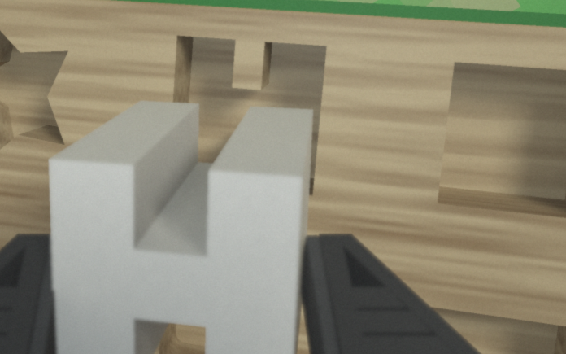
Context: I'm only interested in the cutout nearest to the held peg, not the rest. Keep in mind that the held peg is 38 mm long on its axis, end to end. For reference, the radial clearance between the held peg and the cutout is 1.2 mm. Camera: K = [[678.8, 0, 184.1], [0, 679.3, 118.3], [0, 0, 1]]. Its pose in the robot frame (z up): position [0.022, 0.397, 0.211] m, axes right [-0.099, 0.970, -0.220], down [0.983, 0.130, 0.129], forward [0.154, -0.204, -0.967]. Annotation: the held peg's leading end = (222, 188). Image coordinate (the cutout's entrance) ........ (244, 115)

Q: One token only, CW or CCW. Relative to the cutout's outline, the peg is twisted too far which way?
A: CCW

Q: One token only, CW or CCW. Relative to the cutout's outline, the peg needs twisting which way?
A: CW
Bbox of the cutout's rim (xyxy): [168, 36, 326, 193]

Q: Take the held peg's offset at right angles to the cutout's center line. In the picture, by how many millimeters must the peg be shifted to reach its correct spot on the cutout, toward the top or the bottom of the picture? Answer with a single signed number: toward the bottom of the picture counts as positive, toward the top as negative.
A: -8.7 mm

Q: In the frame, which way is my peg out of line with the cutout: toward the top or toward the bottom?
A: bottom

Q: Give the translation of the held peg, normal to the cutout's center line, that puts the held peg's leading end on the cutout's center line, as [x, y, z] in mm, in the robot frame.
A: [-8.6, -1.4, 0.0]
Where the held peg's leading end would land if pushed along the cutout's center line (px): (246, 155)

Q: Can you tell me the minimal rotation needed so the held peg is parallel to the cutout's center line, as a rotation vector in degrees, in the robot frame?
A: [1, -4, 0]
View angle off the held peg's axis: 19.7°
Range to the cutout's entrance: 14.3 cm

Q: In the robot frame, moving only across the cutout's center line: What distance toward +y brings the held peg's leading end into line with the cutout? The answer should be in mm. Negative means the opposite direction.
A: -1.4

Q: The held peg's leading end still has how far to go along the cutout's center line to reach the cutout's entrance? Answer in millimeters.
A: Can't tell exactly from nearly end-on: about 24 to 39 mm. A side view would help.

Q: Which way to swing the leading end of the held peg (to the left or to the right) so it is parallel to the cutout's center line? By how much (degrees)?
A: 0.5° right
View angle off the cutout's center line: 10.5°

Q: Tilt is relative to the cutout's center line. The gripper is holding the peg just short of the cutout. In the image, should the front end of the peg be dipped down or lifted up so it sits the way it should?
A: down

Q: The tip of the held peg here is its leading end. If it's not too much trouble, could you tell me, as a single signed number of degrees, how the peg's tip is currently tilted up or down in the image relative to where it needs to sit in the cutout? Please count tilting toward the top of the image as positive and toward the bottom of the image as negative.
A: +4.1°
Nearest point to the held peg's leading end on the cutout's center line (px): (220, 137)
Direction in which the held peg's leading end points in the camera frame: [0.21, -0.20, 0.96]
